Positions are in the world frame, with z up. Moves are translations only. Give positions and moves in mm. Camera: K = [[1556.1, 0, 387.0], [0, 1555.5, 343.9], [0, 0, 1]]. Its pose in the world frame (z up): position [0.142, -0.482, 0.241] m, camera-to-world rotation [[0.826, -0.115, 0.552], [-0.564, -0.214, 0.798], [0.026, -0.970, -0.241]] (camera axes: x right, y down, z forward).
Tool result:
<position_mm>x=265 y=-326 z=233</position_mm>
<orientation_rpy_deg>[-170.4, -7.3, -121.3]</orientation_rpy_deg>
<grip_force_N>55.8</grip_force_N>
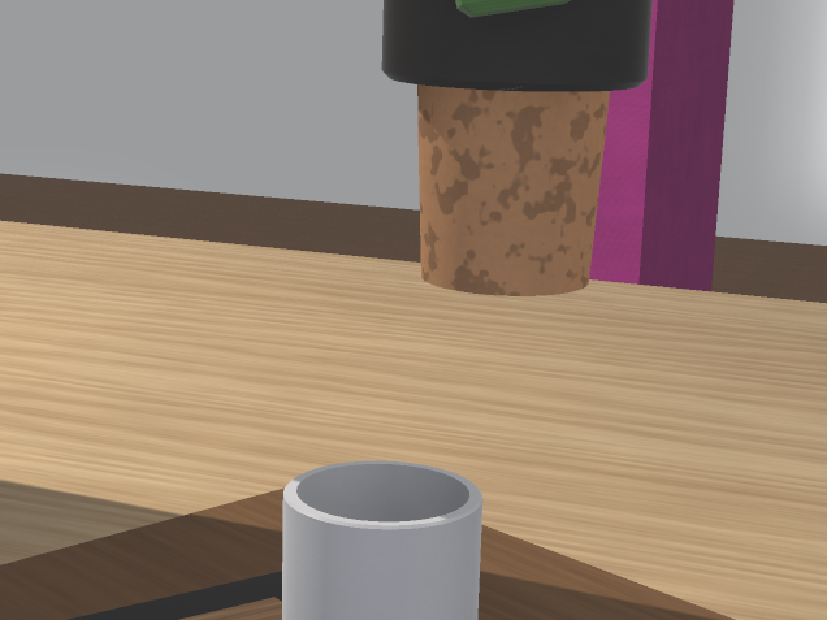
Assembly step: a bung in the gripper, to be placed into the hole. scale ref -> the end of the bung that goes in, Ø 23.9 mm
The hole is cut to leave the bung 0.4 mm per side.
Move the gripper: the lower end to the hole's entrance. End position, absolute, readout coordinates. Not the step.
x=259 y=-308 z=199

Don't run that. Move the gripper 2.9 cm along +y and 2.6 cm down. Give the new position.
x=265 y=-297 z=207
